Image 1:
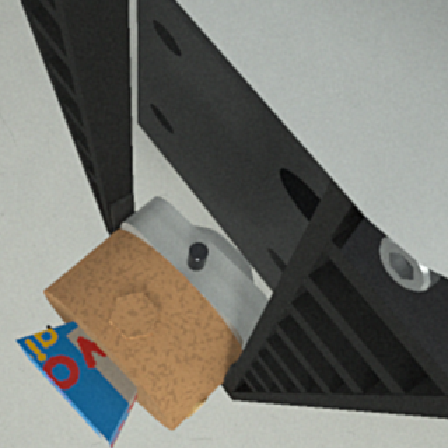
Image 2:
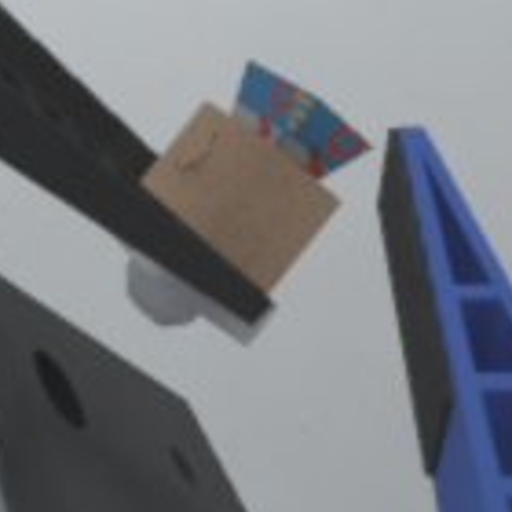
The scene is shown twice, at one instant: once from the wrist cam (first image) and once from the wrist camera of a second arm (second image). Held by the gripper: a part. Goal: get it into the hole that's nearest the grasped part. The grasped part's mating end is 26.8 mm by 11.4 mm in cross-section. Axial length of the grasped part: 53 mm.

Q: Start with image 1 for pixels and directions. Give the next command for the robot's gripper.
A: Swing the part's rear end 8° up in the image and 2° away from the camera, pivoting on its tip. Move the part 3 mm down in the image and 1 mm towards the camera. Then push it straight in.

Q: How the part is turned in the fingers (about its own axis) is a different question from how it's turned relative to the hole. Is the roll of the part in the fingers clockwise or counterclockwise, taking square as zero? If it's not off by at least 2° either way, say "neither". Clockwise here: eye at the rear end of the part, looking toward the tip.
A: neither

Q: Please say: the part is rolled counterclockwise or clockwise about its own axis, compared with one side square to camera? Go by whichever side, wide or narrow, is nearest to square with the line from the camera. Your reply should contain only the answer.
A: Counterclockwise
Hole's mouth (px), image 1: [313, 209]
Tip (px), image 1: [230, 249]
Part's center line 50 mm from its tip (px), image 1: [74, 388]
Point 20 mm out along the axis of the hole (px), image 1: [251, 250]
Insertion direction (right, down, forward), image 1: [0.81, -0.54, 0.24]
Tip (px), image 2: [143, 310]
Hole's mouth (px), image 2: [59, 387]
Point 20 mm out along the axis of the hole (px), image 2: [125, 317]
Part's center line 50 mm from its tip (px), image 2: [301, 112]
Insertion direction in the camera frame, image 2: [-0.67, 0.73, 0.14]
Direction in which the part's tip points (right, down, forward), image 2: [-0.62, 0.78, 0.02]
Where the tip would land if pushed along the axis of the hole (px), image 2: [62, 396]
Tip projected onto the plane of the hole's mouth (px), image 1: [305, 199]
